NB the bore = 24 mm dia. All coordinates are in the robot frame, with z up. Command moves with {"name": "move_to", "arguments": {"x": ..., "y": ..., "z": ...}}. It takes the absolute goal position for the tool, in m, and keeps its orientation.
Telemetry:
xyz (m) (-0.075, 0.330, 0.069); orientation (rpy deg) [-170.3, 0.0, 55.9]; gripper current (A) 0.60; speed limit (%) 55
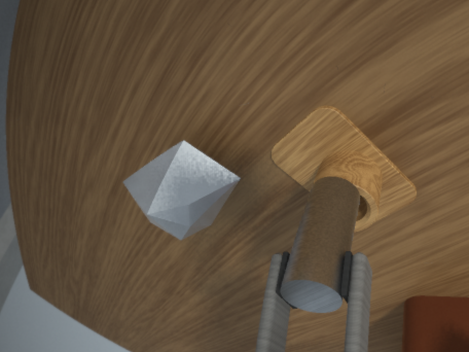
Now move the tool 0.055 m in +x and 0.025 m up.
{"name": "move_to", "arguments": {"x": -0.020, "y": 0.330, "z": 0.094}}
